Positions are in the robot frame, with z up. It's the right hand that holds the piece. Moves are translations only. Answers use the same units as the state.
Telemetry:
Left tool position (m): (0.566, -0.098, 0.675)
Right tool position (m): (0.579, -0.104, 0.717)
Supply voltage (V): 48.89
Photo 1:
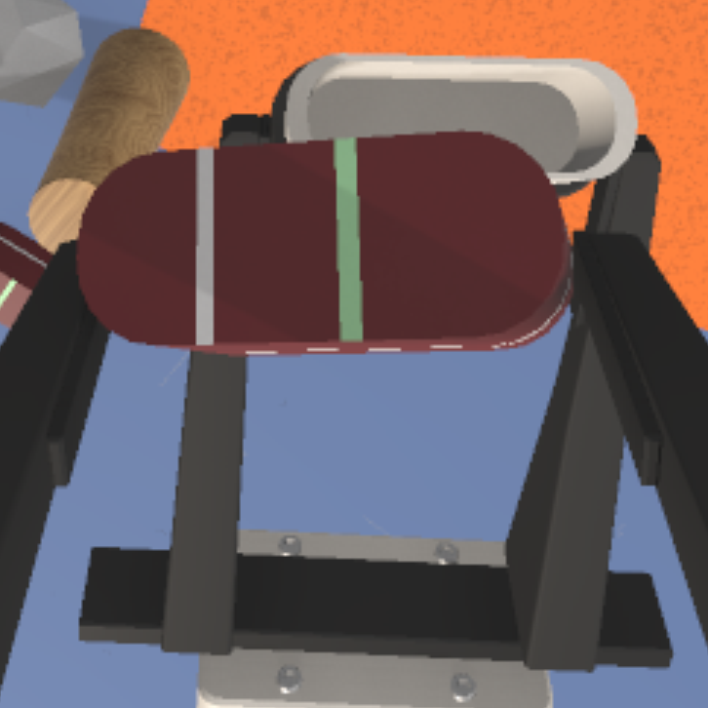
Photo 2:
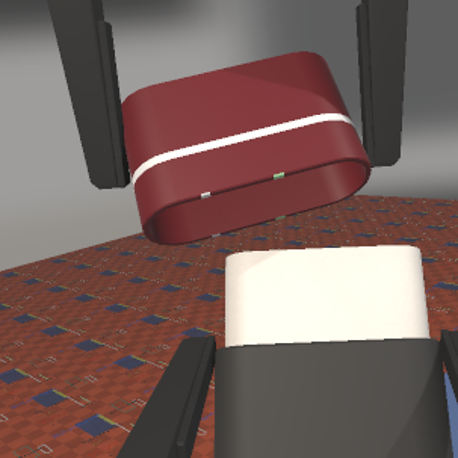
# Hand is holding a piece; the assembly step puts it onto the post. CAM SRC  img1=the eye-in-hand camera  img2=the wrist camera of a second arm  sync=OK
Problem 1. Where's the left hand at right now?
(0.566, -0.098, 0.675)
